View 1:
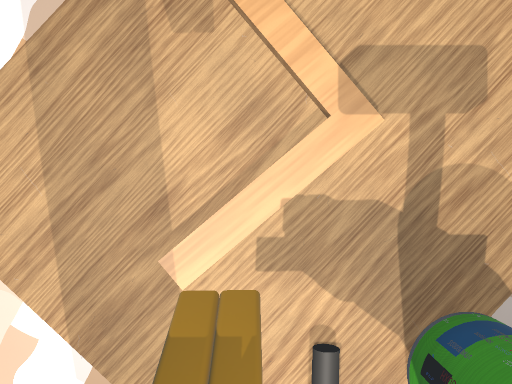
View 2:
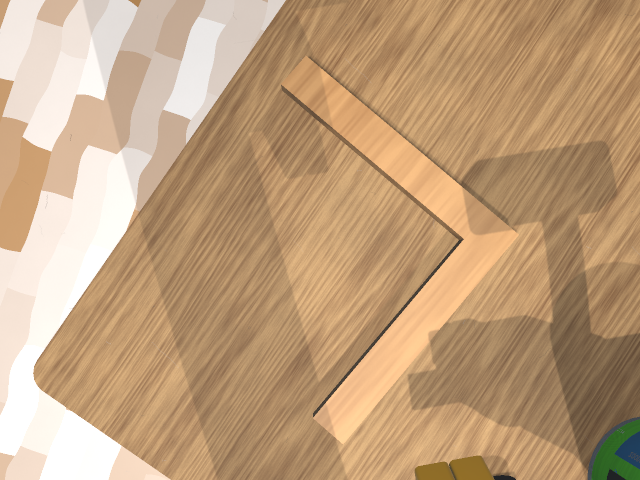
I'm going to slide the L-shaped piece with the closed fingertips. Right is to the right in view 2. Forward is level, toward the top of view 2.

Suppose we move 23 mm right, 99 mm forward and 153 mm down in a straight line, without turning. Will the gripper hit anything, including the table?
Yes.
